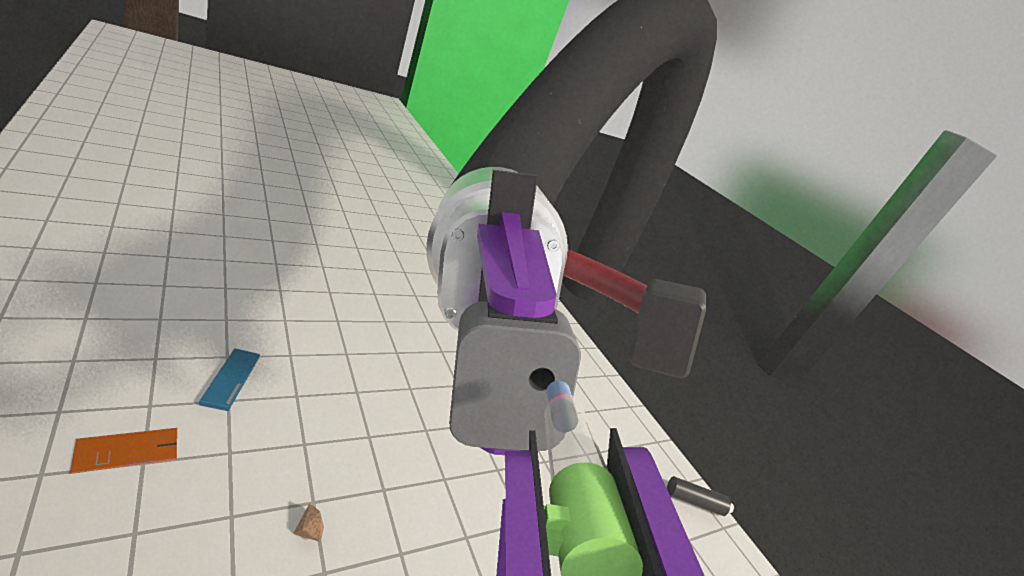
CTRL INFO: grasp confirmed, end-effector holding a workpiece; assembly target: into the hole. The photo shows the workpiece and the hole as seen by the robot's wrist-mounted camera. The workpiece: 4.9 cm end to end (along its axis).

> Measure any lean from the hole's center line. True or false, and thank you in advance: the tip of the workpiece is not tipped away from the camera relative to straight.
False
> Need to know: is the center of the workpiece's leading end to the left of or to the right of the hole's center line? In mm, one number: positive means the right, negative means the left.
3.1
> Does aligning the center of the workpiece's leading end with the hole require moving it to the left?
Yes
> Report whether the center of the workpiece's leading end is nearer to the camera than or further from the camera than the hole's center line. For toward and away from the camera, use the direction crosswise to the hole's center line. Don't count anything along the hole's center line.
Nearer
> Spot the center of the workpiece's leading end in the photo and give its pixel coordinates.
(558, 390)
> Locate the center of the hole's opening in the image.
(541, 379)
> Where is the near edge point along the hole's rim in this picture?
(539, 368)
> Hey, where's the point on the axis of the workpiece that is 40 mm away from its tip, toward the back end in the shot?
(589, 521)
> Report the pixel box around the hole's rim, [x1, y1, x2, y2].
[529, 368, 554, 390]
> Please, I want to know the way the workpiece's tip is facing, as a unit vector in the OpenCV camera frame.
[-0.02, -0.30, 0.95]
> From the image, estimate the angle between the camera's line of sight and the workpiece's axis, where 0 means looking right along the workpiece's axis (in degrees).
30 deg
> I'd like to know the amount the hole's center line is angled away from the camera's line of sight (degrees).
31 deg
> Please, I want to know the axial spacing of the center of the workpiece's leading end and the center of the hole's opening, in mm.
9.1 mm
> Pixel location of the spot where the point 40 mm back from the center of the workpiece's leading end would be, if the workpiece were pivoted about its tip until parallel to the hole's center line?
(596, 529)
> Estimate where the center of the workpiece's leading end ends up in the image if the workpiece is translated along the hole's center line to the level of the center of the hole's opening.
(552, 371)
